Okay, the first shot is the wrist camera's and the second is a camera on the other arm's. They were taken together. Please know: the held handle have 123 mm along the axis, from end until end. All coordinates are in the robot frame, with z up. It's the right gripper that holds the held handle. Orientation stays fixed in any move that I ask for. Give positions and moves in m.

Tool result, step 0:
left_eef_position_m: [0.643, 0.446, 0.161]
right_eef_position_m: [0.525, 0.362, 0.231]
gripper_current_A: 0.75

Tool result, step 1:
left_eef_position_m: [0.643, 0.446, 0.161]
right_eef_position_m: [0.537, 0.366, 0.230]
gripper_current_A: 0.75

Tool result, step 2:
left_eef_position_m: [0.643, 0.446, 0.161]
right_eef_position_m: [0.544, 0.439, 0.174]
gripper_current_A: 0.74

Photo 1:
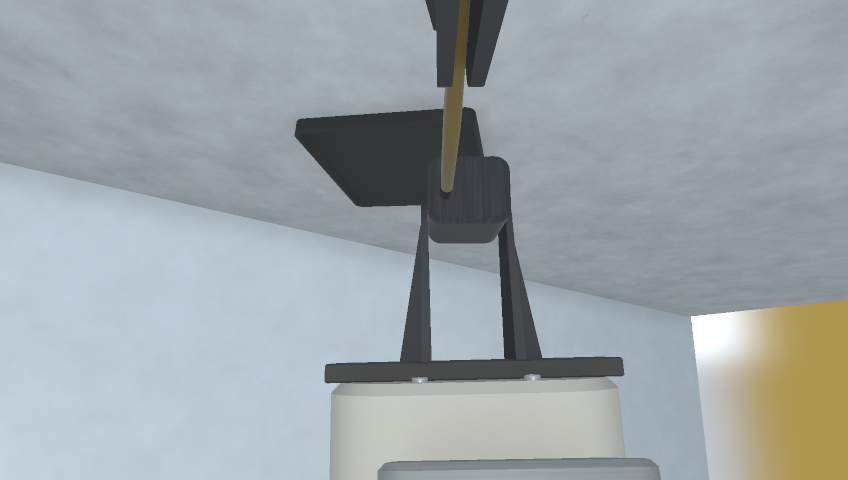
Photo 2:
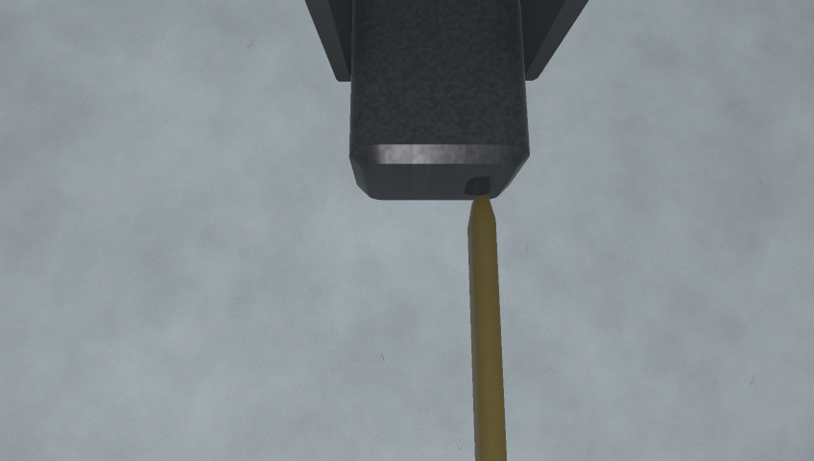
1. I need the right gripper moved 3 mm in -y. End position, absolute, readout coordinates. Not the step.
[0.544, 0.436, 0.174]
